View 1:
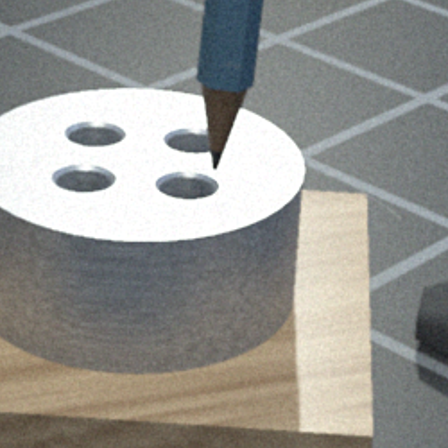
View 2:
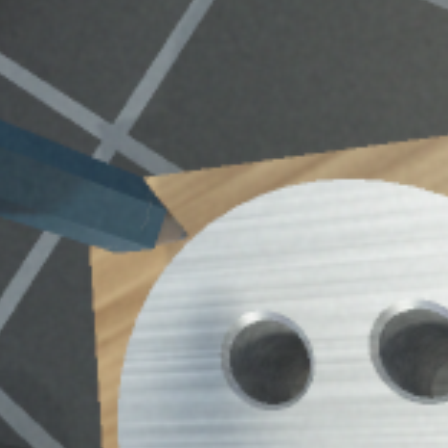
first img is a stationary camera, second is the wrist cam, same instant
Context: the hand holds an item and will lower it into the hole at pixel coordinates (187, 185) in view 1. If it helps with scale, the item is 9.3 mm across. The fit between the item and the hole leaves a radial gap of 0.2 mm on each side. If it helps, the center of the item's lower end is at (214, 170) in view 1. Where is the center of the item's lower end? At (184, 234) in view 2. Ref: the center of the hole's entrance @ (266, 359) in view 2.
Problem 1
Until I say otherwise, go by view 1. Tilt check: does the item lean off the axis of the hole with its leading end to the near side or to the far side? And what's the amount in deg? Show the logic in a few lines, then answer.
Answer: Leading end at (214, 170)
20 mm back along its center line: (228, 51)
If it were straight, that would be at (220, 56)
The difference has a component of 7.1 px to the far side
At about 2.51 px/mm, that's 7.1 / 2.51 = 2.8 mm
Its back end leans asin(2.8 / 20) = 8° that way, so its leading end points to the near side
=> 8° to the near side
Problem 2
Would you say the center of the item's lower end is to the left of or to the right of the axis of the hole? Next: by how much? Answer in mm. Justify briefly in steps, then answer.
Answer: Leading end at (214, 170), hole at (187, 185)
Gap along the axis ≈ 9.6 mm
Pushed straight in, it lands at (212, 221)
Its miss has a component of 26.8 px right
Scale that way ≈ 5.96 px/mm
Offset = 26.8 / 5.96 = 4.5 mm
=> 4.5 mm right
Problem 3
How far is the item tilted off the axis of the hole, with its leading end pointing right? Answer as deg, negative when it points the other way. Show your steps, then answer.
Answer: Leading end at (214, 170)
20 mm back along its center line: (228, 51)
If it were straight, that would be at (220, 56)
The difference has a component of 7.8 px right
At about 6.31 px/mm, that's 7.8 / 6.31 = 1.2 mm
Its back end leans asin(1.2 / 20) = 3° that way, so its leading end points left
=> -3
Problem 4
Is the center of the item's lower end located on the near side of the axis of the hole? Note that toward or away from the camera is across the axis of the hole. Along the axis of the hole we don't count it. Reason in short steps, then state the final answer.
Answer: View 1: leading end at (214, 170), hole at (187, 185)
View 2: leading end at (184, 234), hole at (266, 359)
Let g be the gap along the axis, d the offset away from view 1's camera, and s the offset to the right in view 1
s ≈ 4.5 mm
In view 1 it looks 2.7 mm out along the axis: 0.89 g + 0.46 d = 2.7
In view 2 it looks 14.5 mm out along the axis: 0.38 g - 0.6 d + 0.7 s = 14.5
Solving: g = 9.7 mm, d = -12.8 mm
=> yes
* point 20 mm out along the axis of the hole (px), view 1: (191, 77)
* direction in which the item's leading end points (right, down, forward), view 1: [-0.12, 0.92, 0.36]
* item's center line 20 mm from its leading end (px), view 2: (109, 207)
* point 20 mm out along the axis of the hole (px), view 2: (202, 314)
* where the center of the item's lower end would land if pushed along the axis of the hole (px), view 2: (213, 257)
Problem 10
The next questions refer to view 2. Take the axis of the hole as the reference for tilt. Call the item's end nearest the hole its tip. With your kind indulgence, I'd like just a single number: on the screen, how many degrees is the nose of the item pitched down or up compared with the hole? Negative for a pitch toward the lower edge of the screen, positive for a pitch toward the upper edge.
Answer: +8°
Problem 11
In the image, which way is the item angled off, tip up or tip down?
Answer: Tip up
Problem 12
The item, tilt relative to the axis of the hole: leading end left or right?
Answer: right
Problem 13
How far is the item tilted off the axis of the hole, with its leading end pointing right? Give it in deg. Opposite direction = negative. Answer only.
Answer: 4
